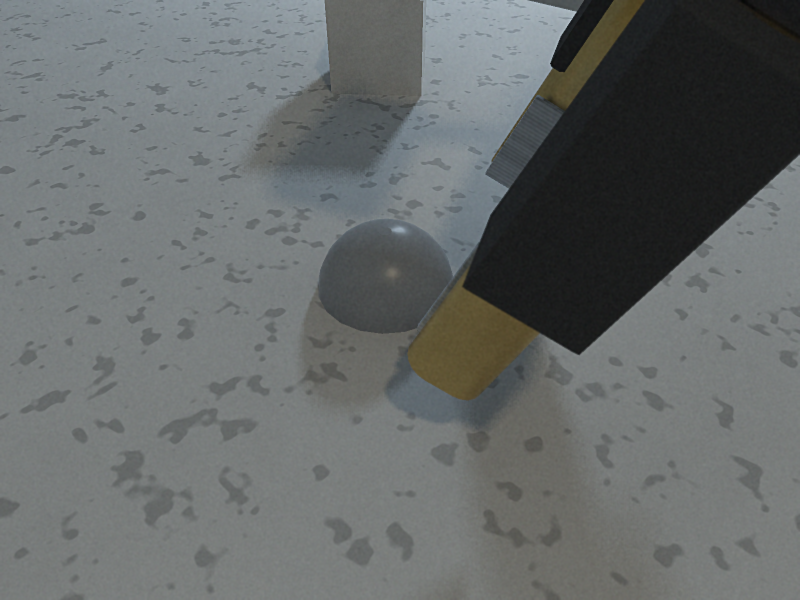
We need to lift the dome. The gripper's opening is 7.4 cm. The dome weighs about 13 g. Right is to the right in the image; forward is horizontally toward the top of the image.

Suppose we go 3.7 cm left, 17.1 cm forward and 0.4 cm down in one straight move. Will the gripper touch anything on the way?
Yes.
